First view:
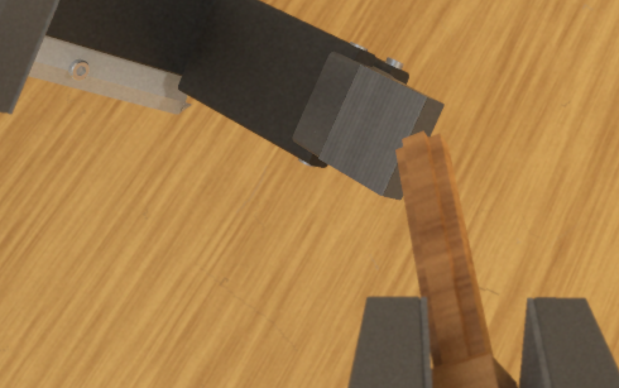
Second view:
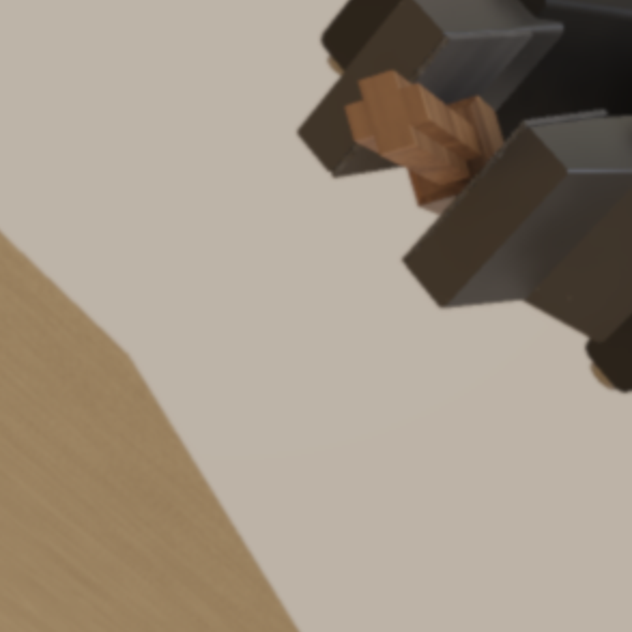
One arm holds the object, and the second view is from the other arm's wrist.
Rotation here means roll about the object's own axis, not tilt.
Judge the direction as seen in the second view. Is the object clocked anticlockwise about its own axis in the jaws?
no
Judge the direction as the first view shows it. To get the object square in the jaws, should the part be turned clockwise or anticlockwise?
clockwise
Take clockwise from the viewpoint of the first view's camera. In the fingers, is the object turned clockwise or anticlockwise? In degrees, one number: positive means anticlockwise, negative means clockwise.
25
